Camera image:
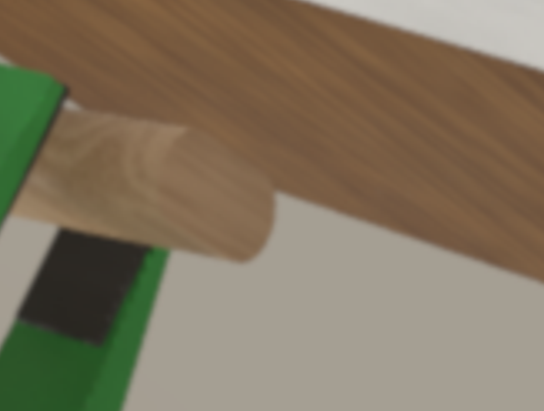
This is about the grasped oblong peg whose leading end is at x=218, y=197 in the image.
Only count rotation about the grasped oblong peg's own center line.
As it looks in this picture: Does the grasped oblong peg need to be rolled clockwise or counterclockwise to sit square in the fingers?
Clockwise
